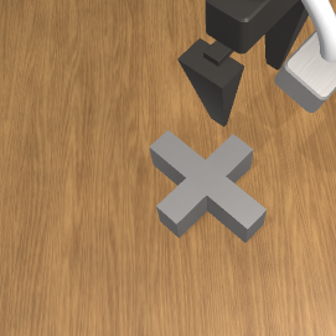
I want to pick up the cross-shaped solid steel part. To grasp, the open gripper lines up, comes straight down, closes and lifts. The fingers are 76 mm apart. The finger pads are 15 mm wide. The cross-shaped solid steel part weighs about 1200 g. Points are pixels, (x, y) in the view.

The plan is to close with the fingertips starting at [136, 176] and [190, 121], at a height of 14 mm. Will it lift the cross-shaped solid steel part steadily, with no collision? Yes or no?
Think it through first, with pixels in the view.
Way in: clear.
The fingers overlap it by 19 mm from their tips.
Width at the pads: 25 mm
Once gripped, the pads press on it head-on.
Weight: about 1200 g
Center of mass: [206, 185], 55 mm horizontally from the middle of where it's gripped
That's more twist than the pads can resist.
Answer: No
